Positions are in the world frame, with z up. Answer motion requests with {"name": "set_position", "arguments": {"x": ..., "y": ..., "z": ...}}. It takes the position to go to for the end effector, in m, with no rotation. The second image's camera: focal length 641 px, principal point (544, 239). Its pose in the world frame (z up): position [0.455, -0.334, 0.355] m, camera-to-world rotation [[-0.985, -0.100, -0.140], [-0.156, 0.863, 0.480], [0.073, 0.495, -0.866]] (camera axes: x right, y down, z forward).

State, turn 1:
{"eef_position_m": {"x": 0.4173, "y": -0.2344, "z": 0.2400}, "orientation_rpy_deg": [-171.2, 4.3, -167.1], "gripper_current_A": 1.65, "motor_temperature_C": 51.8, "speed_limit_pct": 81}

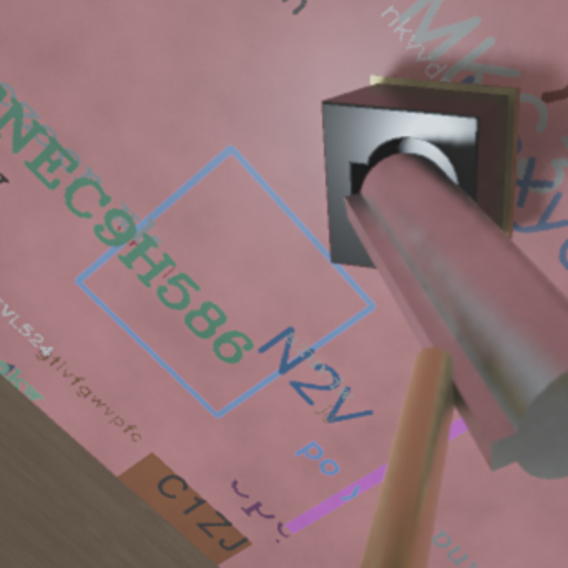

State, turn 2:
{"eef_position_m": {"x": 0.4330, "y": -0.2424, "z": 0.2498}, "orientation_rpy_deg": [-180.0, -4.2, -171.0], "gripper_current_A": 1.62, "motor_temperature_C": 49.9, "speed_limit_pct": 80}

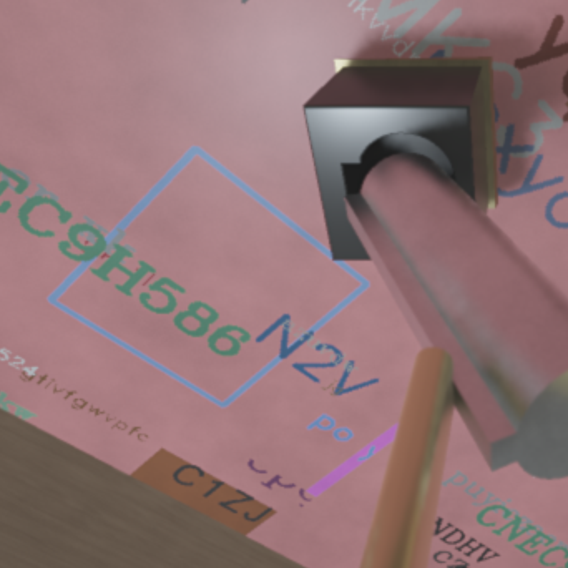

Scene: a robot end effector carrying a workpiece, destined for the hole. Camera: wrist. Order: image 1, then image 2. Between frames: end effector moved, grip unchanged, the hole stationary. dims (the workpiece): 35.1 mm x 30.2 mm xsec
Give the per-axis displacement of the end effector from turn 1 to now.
{"x": 0.0157, "y": -0.0080, "z": 0.0098}

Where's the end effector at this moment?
{"x": 0.4330, "y": -0.2424, "z": 0.2498}
